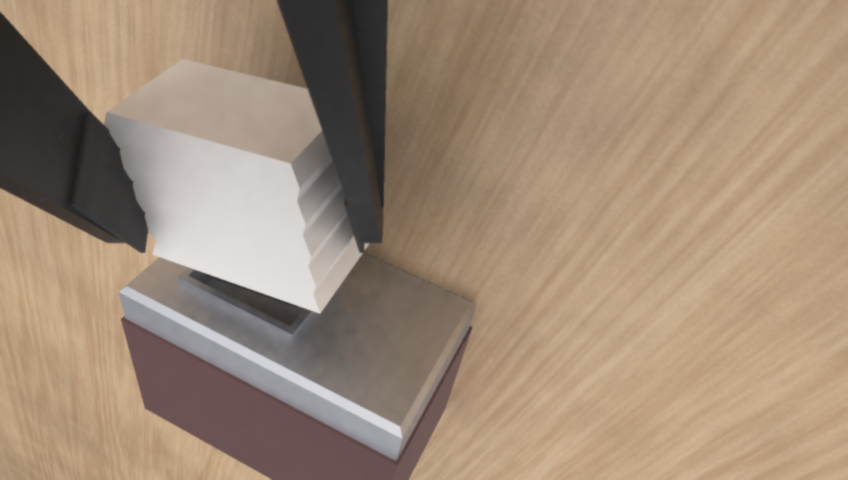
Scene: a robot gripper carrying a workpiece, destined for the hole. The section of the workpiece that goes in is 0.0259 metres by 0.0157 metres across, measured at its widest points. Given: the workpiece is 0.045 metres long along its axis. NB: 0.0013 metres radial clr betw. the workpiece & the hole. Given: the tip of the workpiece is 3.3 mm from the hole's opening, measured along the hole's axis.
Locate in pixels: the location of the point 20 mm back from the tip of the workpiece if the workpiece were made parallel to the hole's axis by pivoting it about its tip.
(268,207)

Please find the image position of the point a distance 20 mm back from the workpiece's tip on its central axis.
(254,206)

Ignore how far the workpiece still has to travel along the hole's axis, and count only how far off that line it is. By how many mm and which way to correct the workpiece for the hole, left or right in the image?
1.9 mm left

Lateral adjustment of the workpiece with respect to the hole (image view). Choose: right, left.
Left

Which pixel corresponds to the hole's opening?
(261,276)

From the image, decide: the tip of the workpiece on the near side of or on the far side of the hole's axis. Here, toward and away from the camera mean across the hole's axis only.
Near side

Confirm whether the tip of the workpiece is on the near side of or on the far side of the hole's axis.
Near side

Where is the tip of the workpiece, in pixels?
(269,270)

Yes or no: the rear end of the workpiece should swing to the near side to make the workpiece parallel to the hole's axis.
Yes

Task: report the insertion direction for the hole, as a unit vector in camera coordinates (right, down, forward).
[-0.15, 0.71, 0.69]

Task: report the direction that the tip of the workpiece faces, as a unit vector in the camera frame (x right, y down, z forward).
[0.00, 0.72, 0.69]

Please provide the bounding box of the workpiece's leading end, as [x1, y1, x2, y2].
[207, 236, 329, 307]

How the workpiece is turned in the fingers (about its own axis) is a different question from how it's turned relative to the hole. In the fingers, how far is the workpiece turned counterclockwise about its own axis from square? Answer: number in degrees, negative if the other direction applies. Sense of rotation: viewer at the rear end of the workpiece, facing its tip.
-23

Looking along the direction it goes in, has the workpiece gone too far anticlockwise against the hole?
Yes

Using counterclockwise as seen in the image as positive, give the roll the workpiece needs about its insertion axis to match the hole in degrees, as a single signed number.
-2

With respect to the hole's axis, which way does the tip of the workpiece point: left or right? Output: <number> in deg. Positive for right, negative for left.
8

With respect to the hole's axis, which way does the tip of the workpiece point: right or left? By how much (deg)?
8° right

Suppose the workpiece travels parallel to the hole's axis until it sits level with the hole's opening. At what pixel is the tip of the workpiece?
(269,279)

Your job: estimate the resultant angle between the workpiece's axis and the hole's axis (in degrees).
9
